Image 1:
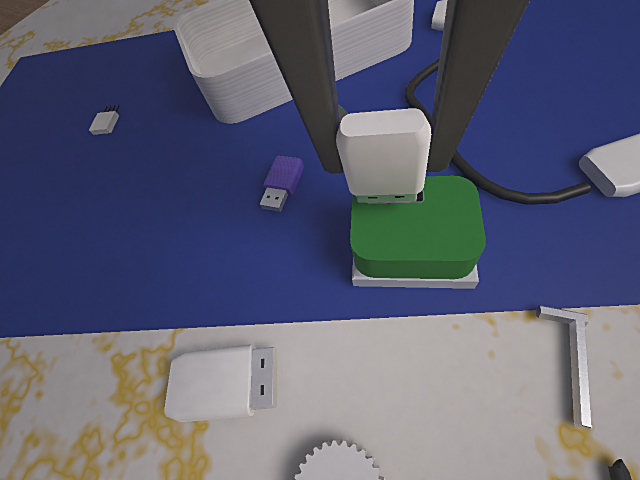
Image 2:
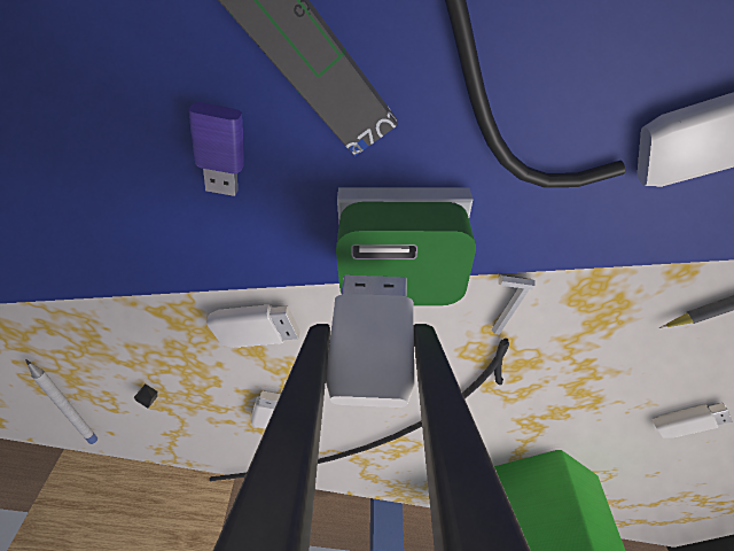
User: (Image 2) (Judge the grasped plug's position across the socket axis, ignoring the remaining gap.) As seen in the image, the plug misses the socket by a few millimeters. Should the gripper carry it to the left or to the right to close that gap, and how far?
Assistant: To the right, 3 mm
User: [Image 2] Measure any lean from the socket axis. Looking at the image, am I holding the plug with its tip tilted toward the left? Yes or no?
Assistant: No
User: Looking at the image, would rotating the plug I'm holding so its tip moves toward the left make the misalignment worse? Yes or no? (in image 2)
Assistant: No
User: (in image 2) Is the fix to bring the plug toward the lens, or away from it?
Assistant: Toward the lens, 6 mm.
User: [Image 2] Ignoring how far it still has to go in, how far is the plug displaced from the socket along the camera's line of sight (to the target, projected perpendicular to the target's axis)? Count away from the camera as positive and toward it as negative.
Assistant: +6 mm
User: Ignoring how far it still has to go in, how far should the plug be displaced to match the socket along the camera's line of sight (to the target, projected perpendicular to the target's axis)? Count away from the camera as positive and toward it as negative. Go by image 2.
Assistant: -6 mm
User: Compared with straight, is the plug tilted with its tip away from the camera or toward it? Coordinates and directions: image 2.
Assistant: It's tilted with its tip toward the camera.
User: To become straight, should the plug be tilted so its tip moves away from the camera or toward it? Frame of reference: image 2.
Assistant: It should be tilted so its tip moves away from the camera.
